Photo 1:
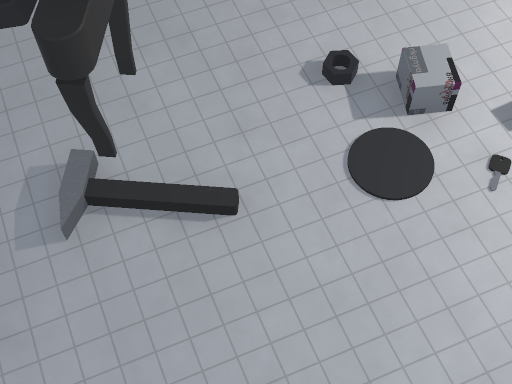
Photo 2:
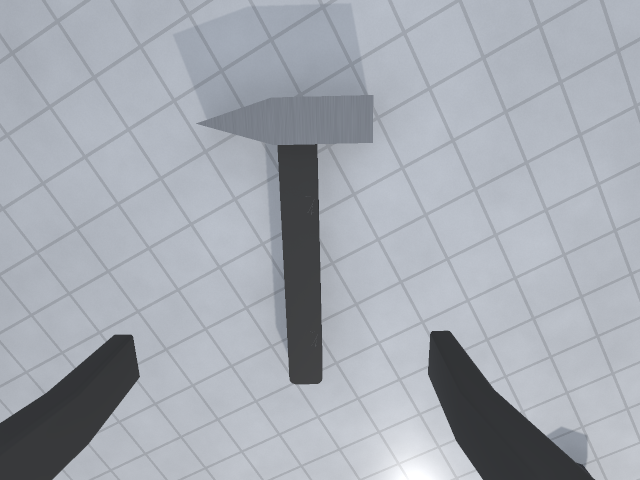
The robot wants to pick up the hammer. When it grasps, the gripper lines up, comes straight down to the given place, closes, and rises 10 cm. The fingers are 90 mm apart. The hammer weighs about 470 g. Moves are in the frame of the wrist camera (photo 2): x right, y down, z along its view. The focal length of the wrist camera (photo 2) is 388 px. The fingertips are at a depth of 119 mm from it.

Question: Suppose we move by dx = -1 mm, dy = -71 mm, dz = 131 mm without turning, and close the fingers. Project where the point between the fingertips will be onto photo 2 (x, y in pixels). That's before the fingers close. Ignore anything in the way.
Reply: [300, 184]

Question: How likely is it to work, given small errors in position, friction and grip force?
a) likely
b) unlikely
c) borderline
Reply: a
